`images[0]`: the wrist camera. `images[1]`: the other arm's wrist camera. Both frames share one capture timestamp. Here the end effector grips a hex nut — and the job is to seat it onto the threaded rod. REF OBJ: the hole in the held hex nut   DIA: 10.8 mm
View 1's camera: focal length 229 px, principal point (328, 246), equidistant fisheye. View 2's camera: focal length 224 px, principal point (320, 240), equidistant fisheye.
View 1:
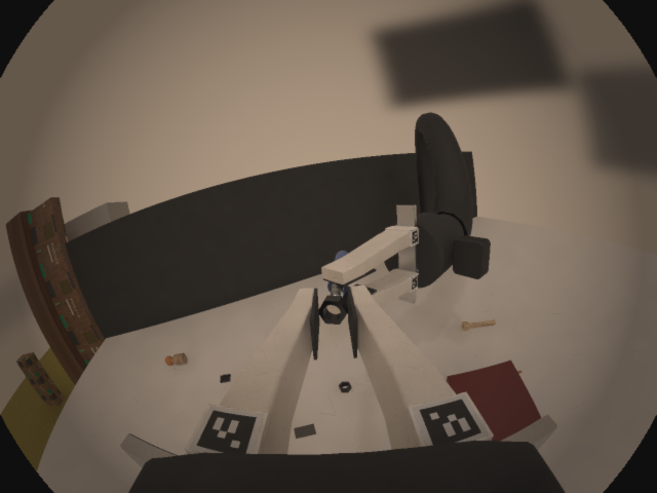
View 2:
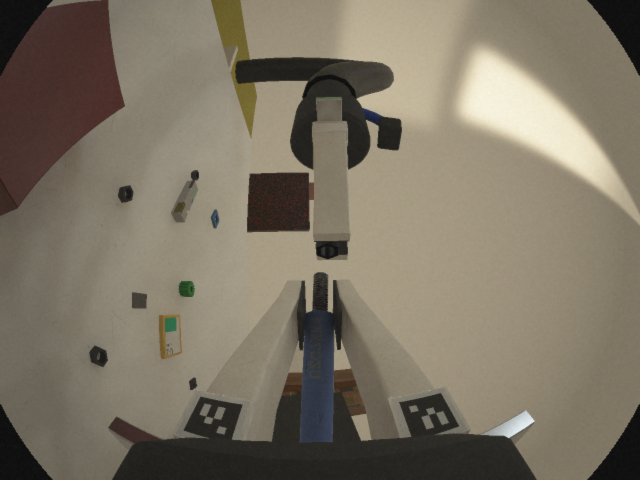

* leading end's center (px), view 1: (334, 306)
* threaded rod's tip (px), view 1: (335, 300)
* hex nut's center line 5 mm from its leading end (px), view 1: (333, 310)
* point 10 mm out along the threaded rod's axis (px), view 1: (334, 307)
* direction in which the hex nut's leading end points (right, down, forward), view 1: [0.23, -0.21, 0.95]
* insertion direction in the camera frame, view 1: [0.10, -0.21, 0.97]
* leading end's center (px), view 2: (327, 251)
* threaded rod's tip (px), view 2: (321, 274)
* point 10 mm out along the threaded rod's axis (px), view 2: (321, 261)
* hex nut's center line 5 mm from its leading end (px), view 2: (327, 246)
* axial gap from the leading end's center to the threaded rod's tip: 18 mm
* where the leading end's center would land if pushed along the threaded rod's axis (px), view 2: (327, 274)
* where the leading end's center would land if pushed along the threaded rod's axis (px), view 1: (336, 295)
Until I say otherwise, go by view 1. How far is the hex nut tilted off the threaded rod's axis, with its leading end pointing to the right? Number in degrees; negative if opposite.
7.4
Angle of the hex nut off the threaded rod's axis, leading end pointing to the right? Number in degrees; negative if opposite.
7.4
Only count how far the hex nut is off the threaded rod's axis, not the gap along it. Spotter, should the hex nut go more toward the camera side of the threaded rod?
No
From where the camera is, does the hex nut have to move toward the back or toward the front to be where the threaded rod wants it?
back
